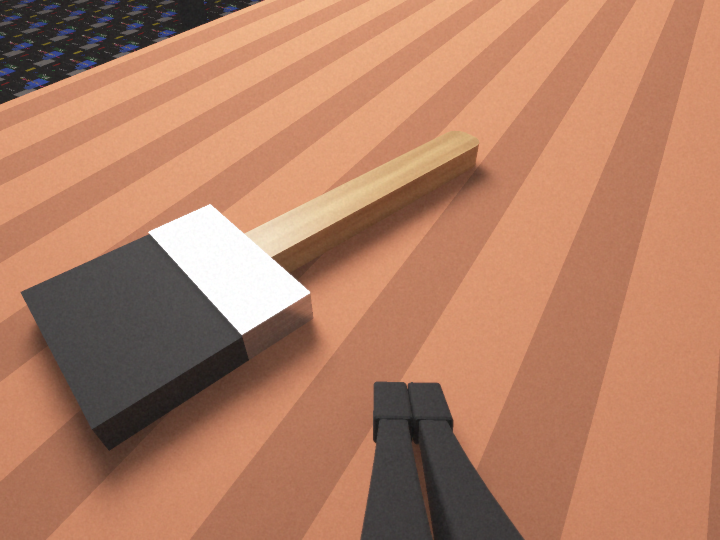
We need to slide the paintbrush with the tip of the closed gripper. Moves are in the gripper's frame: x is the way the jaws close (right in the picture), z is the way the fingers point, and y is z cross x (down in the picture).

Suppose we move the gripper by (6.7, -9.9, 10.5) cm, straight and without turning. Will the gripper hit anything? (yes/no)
no
